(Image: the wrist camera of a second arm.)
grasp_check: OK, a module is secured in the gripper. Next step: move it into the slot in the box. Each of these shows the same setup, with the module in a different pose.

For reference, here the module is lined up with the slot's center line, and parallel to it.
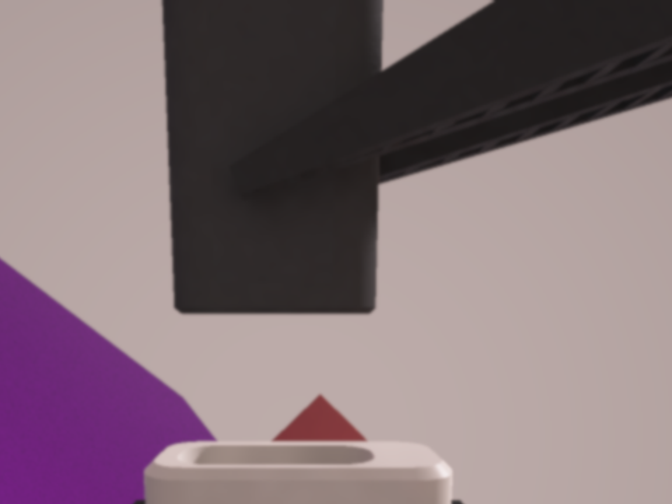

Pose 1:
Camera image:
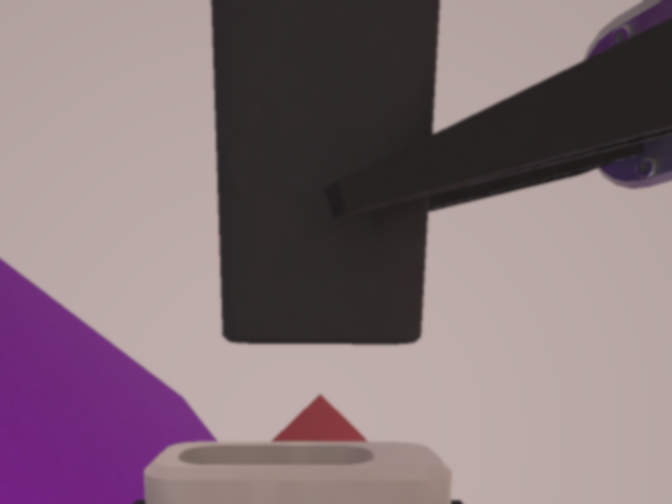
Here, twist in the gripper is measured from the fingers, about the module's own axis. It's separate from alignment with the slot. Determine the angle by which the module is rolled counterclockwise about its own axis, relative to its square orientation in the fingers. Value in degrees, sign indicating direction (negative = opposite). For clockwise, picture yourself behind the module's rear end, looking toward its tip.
-26

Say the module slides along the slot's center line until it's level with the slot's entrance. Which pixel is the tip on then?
(320, 453)

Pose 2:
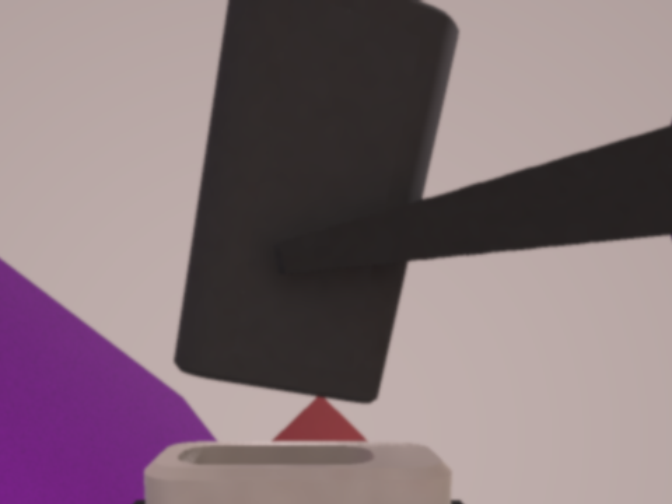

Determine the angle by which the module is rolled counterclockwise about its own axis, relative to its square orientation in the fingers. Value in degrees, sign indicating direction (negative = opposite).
0

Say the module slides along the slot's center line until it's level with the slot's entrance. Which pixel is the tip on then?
(277, 461)

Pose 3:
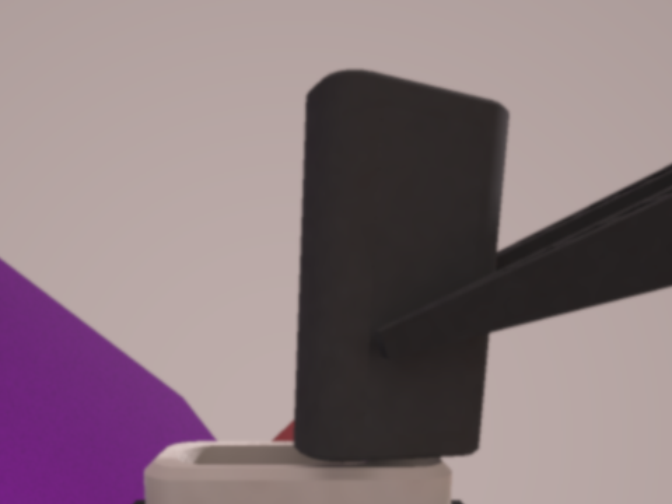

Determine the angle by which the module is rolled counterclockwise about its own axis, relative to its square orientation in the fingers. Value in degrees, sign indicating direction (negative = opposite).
16

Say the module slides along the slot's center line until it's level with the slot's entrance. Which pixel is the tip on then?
(387, 456)

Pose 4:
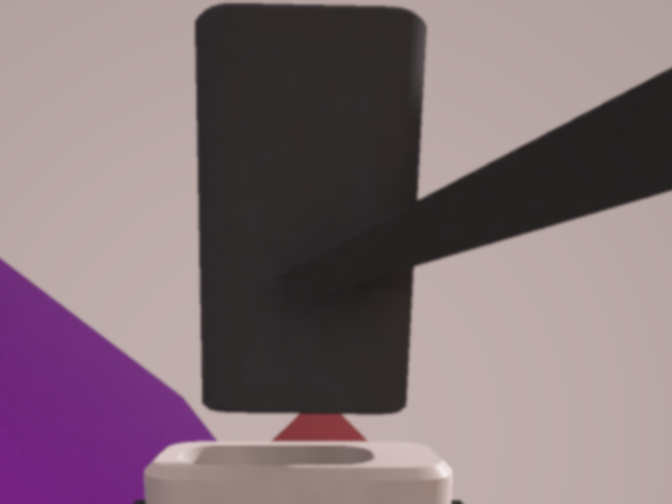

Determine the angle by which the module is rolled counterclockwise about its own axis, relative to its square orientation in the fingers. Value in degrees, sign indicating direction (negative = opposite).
-10

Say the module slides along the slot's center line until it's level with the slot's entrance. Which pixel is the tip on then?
(303, 460)

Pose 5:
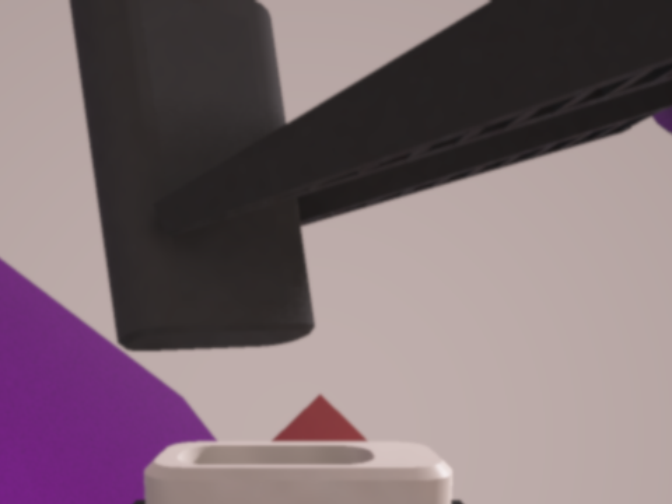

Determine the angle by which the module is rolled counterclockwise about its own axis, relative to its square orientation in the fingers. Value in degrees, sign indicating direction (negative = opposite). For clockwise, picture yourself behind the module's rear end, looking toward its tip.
29

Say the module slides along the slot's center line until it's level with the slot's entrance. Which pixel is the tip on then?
(225, 456)

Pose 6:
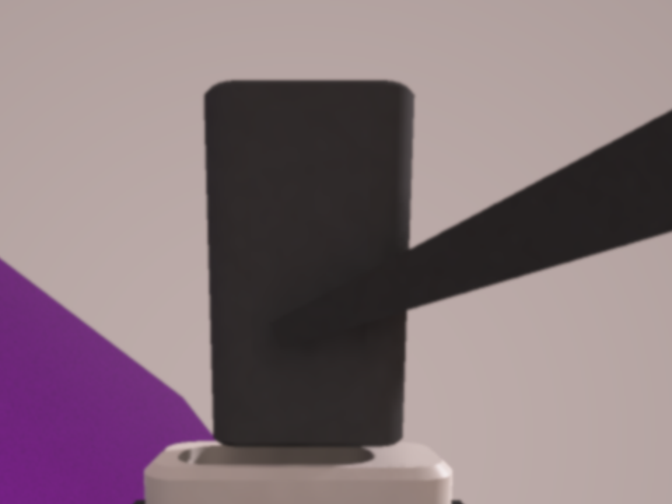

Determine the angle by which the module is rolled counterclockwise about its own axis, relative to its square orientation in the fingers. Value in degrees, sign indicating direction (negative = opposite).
0

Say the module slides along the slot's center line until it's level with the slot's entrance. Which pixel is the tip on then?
(307, 452)

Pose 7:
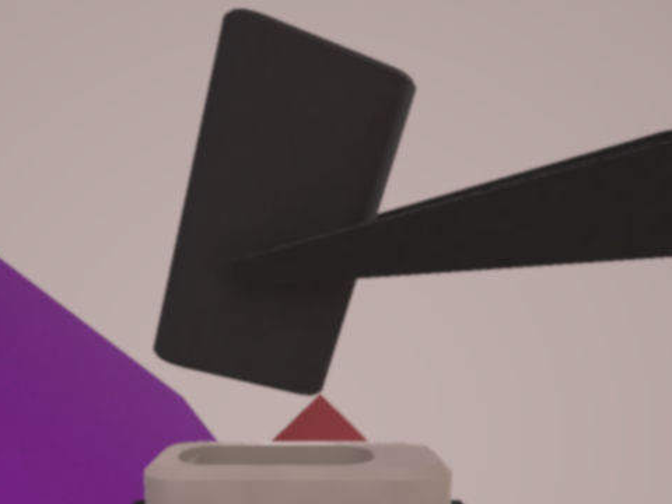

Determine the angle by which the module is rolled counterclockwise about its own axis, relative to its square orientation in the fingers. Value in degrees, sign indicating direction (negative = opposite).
6

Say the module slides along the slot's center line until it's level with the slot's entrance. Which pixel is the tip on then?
(239, 439)
